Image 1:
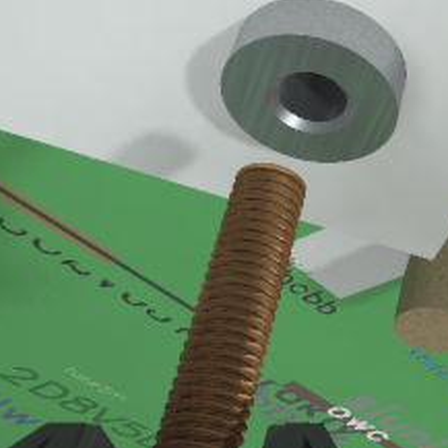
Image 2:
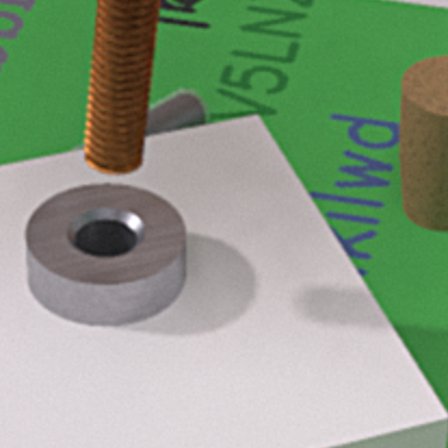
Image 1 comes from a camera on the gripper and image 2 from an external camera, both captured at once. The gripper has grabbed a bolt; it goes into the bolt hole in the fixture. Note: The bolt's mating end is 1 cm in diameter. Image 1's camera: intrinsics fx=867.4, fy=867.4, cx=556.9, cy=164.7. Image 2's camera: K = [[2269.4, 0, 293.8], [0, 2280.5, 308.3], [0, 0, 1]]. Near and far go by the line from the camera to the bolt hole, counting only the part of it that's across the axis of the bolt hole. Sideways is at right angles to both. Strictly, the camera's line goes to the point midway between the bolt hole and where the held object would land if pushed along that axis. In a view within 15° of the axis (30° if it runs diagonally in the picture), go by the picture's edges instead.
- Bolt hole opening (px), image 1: (310, 103)
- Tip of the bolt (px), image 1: (272, 181)
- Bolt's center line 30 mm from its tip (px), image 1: (216, 383)
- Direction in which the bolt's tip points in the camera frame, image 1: [0.03, -0.80, 0.60]
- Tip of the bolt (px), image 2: (113, 159)
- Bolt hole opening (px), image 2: (105, 232)
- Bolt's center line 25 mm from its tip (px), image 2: (126, 25)
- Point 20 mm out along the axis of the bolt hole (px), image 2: (104, 136)
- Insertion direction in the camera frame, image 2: [-0.04, 0.75, 0.65]
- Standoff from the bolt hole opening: 16 mm
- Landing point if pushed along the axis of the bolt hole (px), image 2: (114, 238)
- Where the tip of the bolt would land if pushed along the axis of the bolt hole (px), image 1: (297, 102)
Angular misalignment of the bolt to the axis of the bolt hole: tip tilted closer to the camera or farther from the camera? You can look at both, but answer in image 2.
Closer
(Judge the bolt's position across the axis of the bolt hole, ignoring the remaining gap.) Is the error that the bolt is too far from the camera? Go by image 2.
No
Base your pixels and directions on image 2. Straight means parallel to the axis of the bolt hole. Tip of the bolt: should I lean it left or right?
Right.
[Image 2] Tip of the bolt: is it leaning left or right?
Left.
